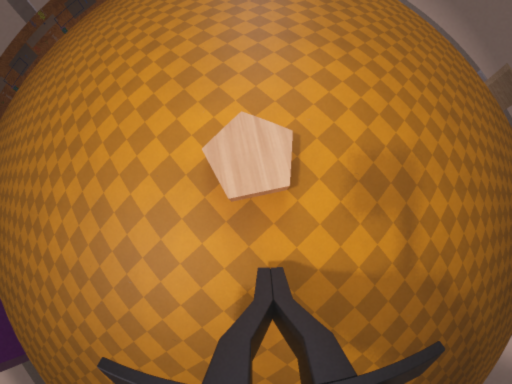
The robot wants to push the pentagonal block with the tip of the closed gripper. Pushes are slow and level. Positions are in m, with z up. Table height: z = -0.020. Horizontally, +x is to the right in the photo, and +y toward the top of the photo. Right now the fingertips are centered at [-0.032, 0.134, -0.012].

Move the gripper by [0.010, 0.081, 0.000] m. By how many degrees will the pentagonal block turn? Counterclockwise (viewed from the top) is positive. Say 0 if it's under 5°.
43

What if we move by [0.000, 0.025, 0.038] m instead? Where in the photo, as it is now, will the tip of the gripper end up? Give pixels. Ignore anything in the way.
[275, 241]

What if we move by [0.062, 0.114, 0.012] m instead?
[354, 104]
